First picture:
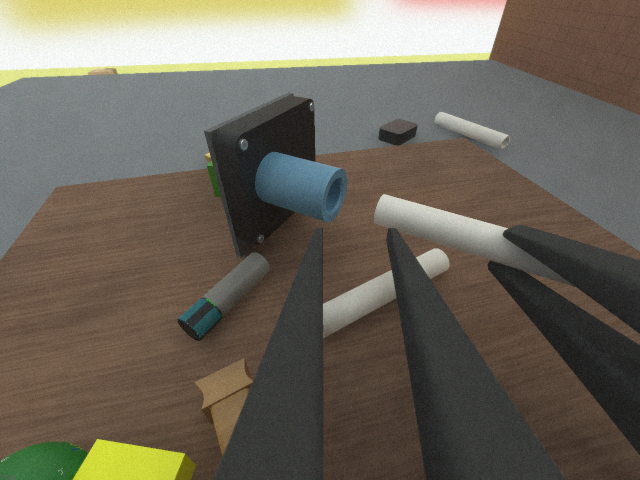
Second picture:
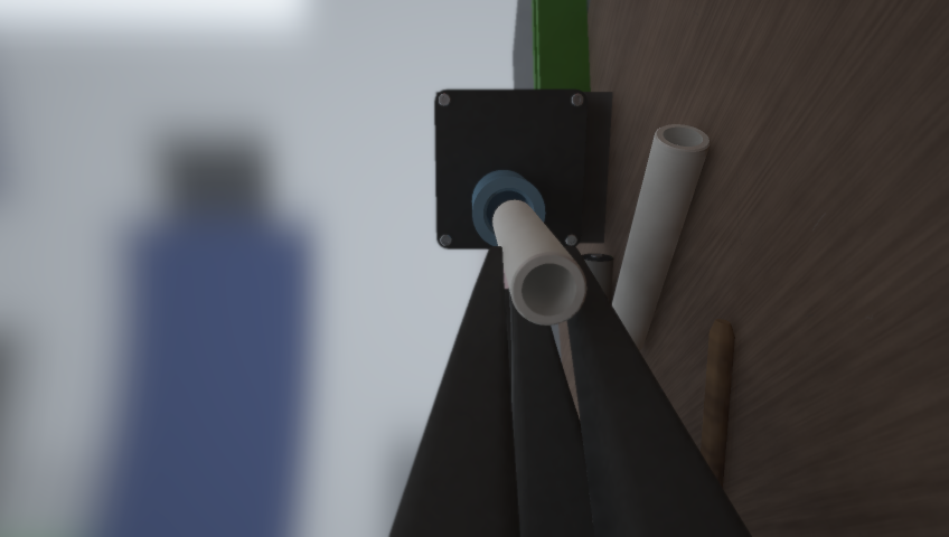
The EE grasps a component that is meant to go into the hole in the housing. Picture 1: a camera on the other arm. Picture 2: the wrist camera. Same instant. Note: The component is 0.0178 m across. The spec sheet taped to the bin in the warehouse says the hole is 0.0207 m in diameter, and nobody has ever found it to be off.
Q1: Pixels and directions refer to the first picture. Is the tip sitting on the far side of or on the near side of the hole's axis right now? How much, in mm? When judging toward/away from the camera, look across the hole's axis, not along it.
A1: Far side, 0.7 mm
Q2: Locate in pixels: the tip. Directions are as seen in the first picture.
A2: [379, 209]
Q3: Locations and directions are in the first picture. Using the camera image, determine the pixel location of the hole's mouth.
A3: [335, 196]
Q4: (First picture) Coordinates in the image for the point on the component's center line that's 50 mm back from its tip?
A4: [469, 235]
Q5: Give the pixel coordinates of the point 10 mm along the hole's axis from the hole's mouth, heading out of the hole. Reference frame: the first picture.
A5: [349, 200]
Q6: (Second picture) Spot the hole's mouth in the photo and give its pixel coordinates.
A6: [508, 213]
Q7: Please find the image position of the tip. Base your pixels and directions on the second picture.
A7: [514, 221]
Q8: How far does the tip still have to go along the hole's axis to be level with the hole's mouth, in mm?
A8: 28.9 mm
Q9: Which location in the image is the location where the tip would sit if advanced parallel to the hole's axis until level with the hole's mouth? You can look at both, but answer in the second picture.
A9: [509, 211]
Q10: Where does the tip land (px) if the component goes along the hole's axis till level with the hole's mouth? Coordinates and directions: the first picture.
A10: [335, 196]
